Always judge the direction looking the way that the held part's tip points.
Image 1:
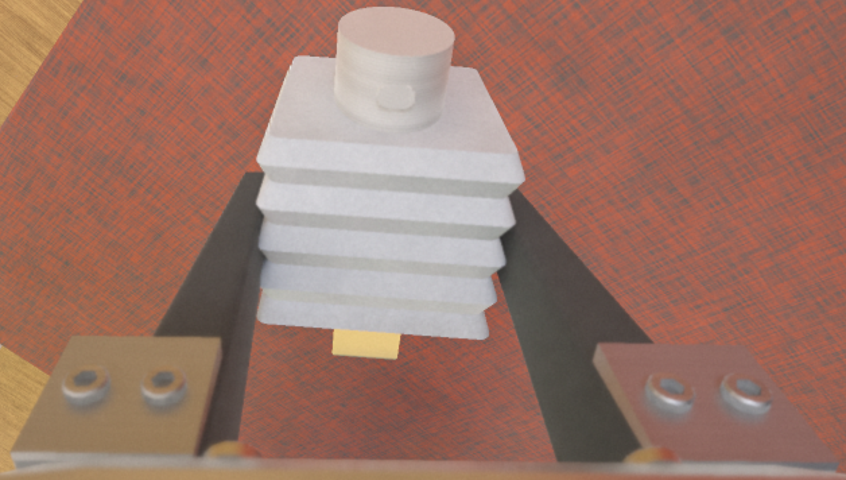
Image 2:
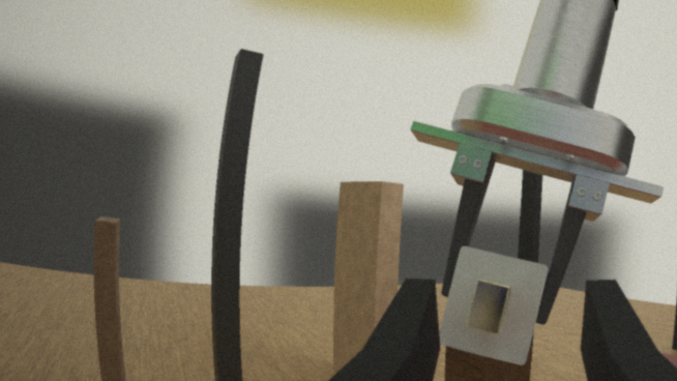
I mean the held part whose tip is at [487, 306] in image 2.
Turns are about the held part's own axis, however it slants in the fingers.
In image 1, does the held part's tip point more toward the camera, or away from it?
away
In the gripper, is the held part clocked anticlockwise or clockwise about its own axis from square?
clockwise
